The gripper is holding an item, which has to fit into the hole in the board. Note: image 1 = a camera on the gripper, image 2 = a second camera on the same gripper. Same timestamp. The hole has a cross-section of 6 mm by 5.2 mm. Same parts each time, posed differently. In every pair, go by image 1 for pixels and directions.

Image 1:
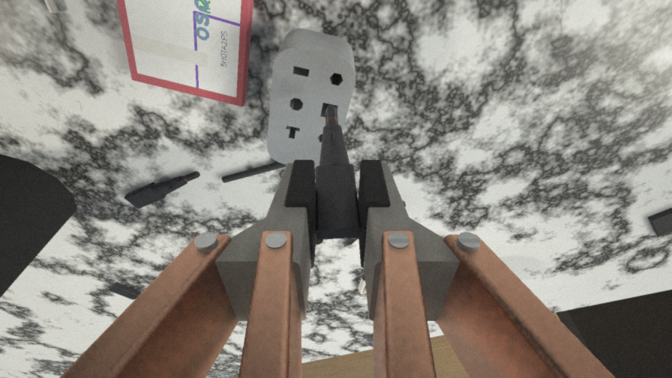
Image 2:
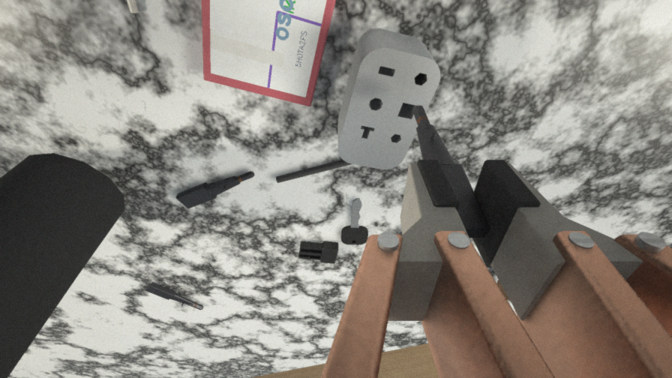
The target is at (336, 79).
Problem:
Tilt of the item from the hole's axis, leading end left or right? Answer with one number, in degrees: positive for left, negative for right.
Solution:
3.4
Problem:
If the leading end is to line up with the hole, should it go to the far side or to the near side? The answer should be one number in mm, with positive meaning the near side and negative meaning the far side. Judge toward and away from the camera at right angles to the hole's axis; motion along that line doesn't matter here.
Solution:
8.3
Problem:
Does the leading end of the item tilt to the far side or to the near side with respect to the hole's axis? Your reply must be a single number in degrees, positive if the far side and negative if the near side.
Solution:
-7.1
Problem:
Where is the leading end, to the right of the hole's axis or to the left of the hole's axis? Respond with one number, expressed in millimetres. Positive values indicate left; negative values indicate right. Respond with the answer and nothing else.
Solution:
2.0
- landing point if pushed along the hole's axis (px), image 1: (331, 96)
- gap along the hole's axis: 12.2 mm

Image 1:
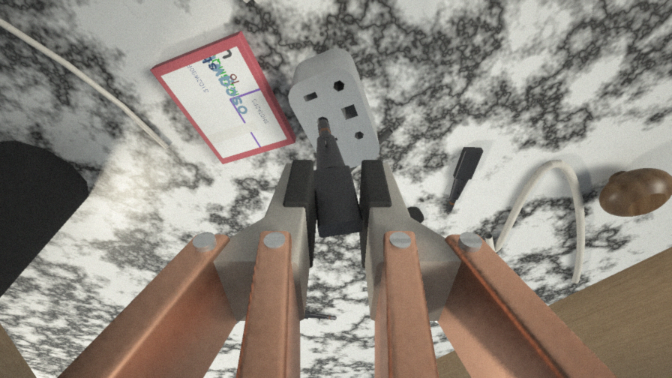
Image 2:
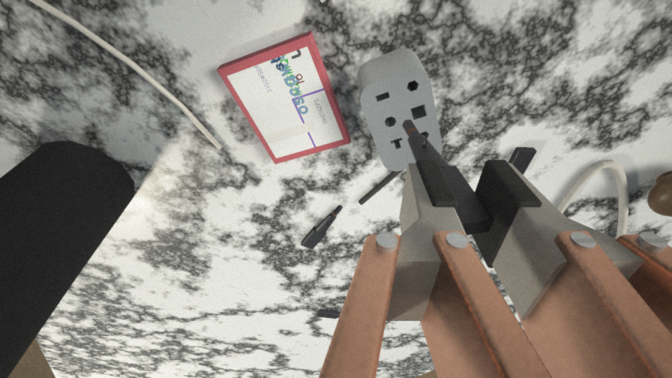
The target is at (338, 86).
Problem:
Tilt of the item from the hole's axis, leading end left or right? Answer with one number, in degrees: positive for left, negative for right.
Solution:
6.5
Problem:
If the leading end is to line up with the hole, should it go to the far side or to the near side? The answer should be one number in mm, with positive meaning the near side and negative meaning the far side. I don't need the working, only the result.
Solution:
5.0
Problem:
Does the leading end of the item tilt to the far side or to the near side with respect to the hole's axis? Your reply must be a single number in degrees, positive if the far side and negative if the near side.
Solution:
2.3
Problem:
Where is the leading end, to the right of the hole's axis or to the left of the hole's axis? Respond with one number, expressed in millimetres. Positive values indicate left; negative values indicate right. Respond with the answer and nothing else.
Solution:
7.4
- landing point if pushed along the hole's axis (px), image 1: (324, 94)
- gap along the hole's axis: 28.9 mm

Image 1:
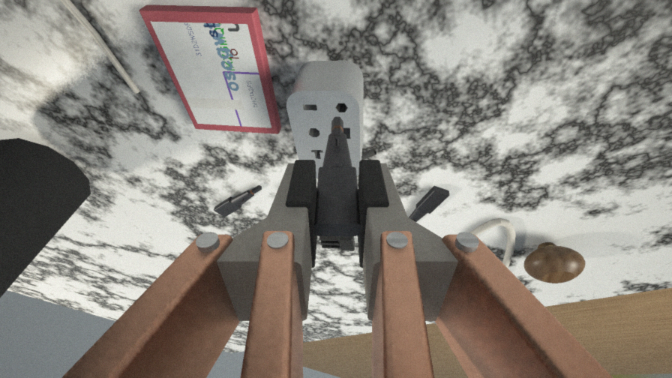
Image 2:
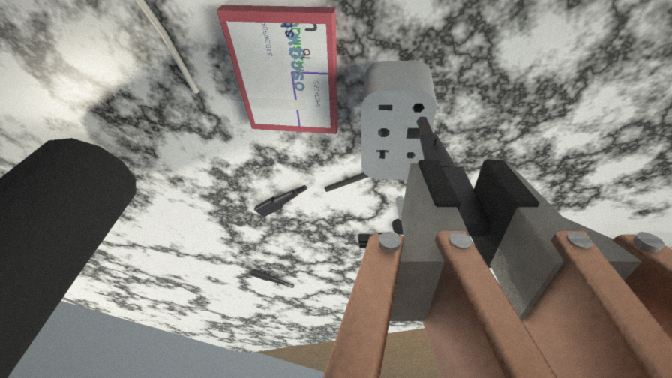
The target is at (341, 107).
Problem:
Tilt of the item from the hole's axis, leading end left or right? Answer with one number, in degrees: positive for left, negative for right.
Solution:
5.6
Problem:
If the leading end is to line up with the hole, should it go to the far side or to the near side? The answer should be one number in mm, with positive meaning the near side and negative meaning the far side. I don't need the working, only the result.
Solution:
-4.2
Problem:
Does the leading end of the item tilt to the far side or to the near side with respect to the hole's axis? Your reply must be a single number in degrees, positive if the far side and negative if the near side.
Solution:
8.0
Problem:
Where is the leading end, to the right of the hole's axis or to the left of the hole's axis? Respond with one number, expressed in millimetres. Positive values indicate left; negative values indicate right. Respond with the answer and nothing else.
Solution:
1.0
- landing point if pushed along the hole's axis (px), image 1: (341, 100)
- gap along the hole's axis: 15.7 mm

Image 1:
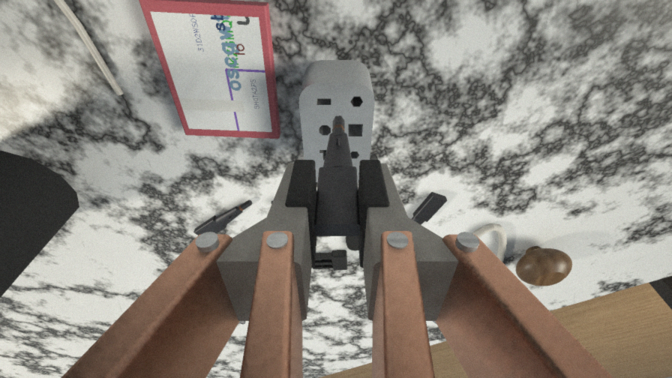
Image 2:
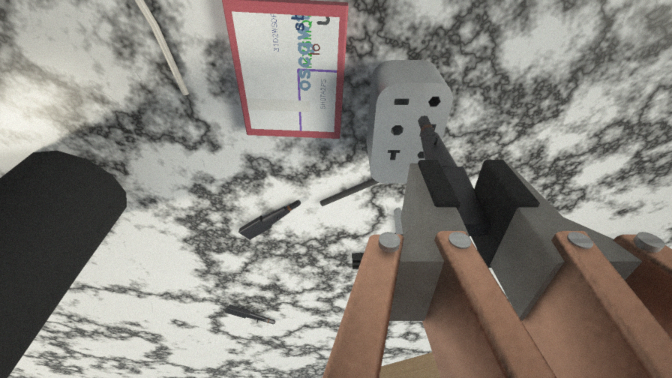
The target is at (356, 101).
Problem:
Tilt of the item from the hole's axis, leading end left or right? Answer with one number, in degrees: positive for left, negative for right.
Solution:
-0.7
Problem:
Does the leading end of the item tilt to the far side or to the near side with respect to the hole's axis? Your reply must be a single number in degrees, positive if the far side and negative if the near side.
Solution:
-0.5
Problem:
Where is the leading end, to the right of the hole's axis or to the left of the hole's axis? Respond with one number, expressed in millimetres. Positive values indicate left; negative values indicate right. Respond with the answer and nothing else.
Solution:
9.1
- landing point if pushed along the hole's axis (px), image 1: (338, 102)
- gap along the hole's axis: 15.8 mm

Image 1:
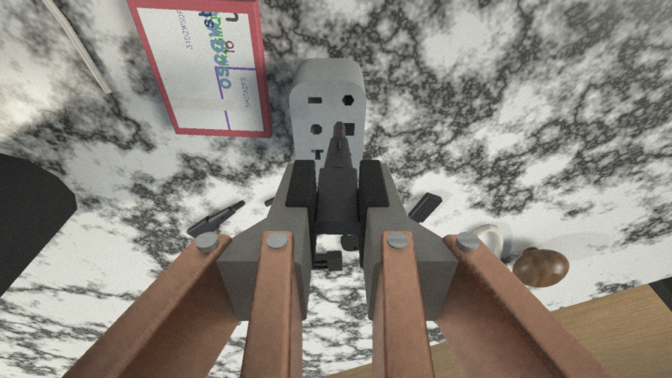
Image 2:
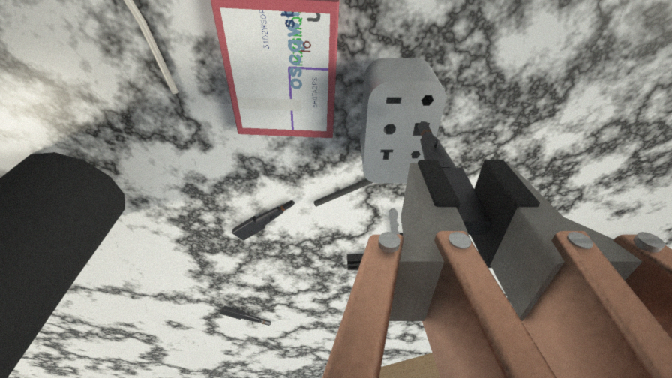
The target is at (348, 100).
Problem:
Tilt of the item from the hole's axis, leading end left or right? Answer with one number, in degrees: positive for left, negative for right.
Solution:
-0.8
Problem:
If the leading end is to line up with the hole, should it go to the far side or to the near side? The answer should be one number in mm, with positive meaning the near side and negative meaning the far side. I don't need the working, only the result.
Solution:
5.3
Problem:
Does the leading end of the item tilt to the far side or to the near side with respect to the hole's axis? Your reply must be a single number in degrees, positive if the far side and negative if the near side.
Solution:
3.0
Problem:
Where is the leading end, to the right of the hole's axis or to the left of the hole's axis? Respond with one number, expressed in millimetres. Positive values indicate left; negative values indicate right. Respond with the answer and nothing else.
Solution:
4.5
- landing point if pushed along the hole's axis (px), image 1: (339, 110)
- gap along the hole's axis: 13.5 mm
